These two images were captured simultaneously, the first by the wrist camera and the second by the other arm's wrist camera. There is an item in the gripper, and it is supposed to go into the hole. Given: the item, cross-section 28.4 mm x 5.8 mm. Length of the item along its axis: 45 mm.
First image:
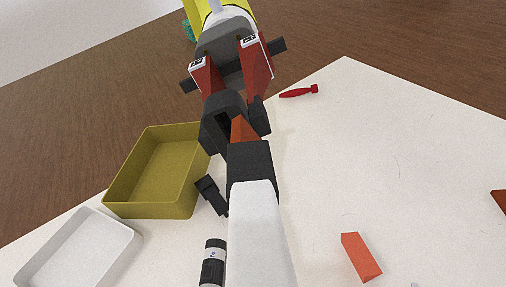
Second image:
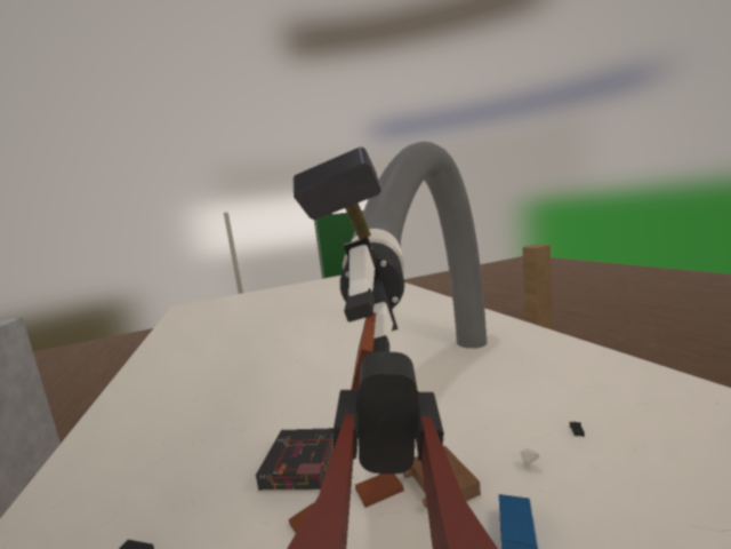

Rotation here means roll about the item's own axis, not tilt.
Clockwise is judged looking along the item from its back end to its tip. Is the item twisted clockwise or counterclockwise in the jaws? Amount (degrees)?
30.7 degrees counterclockwise
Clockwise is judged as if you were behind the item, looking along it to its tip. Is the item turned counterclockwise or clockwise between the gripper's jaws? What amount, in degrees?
30.7 degrees counterclockwise
